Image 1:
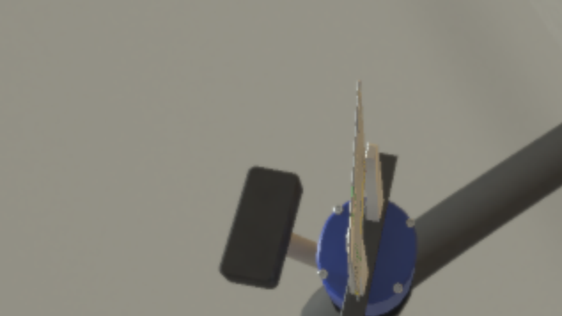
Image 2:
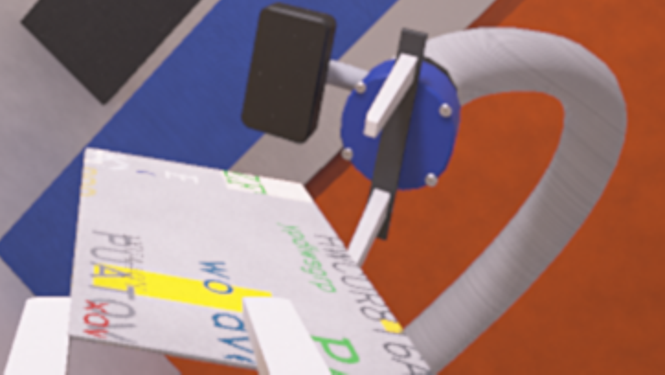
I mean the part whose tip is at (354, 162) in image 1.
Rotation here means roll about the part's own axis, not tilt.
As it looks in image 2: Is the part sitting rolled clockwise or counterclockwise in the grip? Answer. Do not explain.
clockwise
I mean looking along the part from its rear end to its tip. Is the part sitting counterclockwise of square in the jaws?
no
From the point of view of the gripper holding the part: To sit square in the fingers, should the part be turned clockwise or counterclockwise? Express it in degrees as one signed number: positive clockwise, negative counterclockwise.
-10
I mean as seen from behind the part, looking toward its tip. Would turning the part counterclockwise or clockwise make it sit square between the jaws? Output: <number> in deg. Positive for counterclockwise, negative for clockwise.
+10
